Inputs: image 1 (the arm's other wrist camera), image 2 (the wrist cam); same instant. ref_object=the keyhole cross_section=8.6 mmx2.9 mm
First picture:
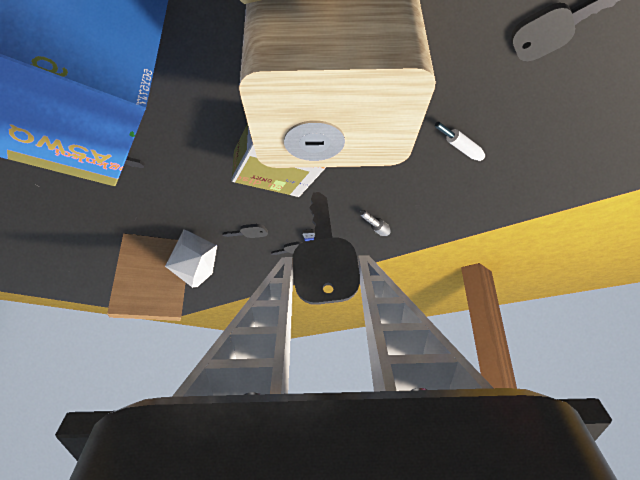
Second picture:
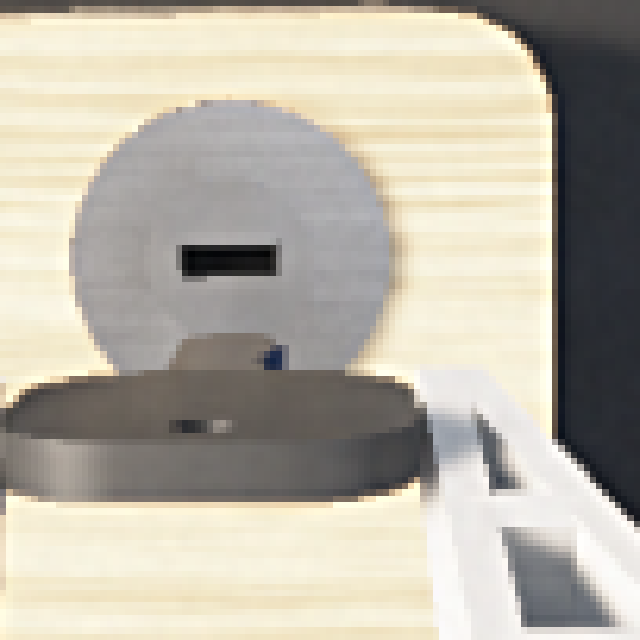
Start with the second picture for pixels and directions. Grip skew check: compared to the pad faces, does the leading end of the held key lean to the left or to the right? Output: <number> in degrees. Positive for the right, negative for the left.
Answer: 5
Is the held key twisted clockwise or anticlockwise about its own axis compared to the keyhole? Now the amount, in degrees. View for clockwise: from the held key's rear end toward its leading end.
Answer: 0°
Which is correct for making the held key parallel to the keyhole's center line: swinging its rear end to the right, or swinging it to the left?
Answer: right
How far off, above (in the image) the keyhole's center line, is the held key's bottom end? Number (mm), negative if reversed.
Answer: -3.2
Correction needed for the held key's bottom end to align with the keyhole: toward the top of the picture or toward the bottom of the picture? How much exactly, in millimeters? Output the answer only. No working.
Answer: up, 3.2 mm
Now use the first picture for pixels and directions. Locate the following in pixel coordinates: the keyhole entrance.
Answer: (314, 143)
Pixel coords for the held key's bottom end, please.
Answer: (316, 193)
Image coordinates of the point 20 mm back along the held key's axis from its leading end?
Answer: (321, 237)
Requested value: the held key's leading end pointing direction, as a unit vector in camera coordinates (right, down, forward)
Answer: [-0.11, -0.91, 0.39]
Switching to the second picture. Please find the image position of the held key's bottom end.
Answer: (240, 349)
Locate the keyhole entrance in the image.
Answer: (229, 260)
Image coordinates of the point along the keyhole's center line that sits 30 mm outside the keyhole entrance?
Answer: (243, 309)
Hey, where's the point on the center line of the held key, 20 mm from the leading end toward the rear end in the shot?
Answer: (225, 394)
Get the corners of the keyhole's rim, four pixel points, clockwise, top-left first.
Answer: (179, 245), (278, 243), (279, 275), (180, 278)
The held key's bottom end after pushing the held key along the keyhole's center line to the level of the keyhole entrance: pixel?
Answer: (228, 297)
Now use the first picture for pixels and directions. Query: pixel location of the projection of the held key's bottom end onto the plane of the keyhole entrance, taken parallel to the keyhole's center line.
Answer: (314, 138)
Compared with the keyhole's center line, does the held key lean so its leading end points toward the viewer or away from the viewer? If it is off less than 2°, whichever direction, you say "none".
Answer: none
